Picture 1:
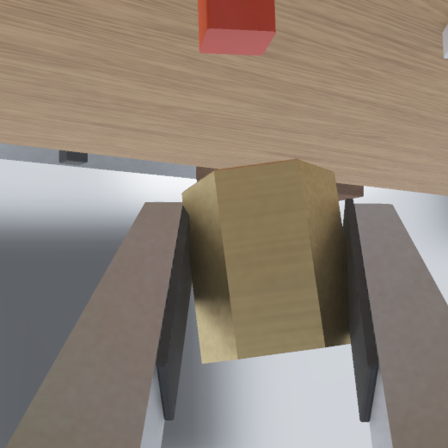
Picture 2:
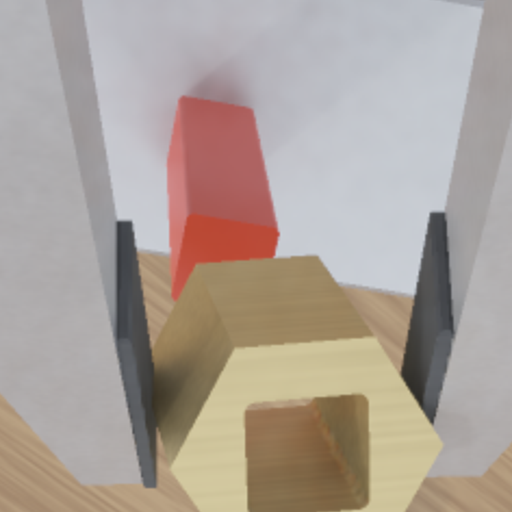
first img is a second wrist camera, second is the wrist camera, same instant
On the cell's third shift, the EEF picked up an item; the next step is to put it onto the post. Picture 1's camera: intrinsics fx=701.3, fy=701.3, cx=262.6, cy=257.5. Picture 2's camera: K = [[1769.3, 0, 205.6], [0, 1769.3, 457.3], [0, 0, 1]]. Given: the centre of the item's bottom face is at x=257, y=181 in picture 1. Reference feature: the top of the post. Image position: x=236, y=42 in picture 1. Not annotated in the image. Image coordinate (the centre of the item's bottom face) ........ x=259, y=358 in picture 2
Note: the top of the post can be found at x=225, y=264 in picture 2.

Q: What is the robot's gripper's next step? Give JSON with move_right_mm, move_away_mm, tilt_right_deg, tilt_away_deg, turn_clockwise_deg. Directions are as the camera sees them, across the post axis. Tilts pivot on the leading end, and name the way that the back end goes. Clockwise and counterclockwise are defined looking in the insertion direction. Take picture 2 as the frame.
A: {"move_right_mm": -2.1, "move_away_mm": -2.4, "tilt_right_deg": -6, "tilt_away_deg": 4, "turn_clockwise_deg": 13}
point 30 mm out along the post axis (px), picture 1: x=243, y=255
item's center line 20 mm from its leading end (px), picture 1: x=276, y=320
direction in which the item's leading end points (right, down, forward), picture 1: [-0.13, -0.98, 0.13]
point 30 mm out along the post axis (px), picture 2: x=239, y=385
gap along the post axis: 0.019 m
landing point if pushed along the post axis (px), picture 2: x=248, y=283
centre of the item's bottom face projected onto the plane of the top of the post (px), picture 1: x=253, y=47
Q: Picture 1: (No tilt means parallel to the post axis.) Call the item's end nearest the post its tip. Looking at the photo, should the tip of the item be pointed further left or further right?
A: It should be pointed further right.
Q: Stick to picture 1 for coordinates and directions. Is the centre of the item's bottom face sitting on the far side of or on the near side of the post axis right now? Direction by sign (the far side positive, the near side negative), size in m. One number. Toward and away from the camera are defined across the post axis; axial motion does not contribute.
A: 0.002
